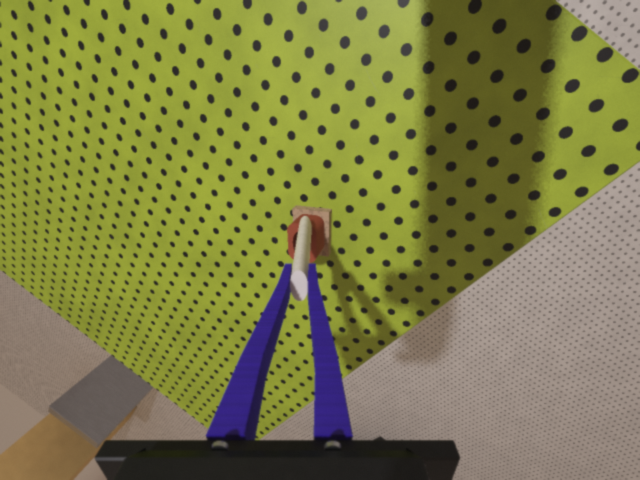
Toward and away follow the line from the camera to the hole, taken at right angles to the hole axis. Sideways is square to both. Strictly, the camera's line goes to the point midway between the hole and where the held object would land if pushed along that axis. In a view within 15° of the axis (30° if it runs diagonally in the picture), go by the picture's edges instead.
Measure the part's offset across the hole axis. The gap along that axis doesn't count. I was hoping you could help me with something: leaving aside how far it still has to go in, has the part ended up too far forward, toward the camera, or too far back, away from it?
forward
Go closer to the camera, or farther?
Farther.
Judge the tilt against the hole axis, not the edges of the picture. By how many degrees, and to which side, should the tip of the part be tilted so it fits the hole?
14° to the right
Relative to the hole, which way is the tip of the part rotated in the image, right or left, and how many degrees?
Left, 14 degrees
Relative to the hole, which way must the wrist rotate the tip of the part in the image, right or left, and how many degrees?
Right, 14 degrees
